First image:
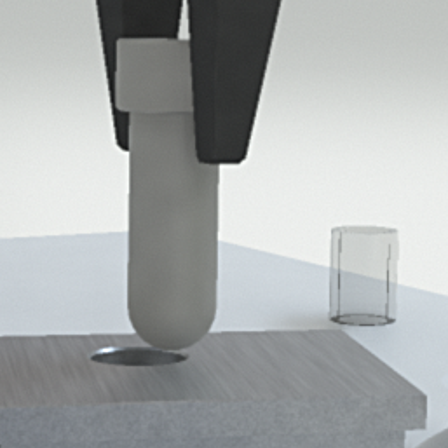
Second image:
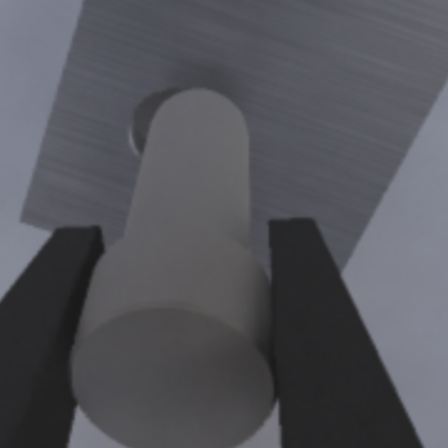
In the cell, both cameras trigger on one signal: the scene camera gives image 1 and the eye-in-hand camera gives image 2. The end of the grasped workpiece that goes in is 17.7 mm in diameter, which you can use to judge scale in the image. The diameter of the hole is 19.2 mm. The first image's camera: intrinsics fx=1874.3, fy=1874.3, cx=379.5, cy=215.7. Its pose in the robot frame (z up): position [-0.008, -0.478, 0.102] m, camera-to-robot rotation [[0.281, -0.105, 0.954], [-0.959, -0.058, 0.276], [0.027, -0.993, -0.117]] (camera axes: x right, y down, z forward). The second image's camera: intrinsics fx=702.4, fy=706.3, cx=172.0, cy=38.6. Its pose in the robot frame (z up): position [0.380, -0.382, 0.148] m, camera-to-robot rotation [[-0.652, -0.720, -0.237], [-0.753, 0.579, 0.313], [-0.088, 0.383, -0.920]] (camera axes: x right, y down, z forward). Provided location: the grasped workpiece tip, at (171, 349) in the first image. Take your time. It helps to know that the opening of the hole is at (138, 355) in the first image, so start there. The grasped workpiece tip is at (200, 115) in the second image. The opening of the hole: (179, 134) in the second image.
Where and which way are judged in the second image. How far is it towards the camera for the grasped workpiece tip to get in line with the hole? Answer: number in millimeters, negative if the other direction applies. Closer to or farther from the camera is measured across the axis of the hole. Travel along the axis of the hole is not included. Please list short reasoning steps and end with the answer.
The second image: tip at (200, 115), hole at (179, 134)
The first image: tip at (171, 349), hole at (138, 355)
Let g be the gap along the axis, d the offset away from the second image's camera, and s the offset to the right in the second image
s ≈ 3.6 mm
In the second image it looks -4.1 mm out along the axis: 0.51 g + 0.86 d - 0.02 s = -4.1
In the first image it looks 1.4 mm out along the axis: 0.98 g - 0.06 d - 0.18 s = 1.4
Solving: g = 1.7 mm, d = -5.7 mm
So: -5.7
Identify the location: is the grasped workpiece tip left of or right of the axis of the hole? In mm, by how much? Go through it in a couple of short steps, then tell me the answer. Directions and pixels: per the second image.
Tip at (200, 115), hole at (179, 134)
Gap along the axis ≈ 1.7 mm
Pushed straight in, it lands at (201, 111)
Its miss has a component of 18.4 px right
Scale that way ≈ 5.19 px/mm
Offset = 18.4 / 5.19 = 3.5 mm
So: right, 3.5 mm
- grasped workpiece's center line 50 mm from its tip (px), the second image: (179, 310)
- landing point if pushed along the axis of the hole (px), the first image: (171, 357)
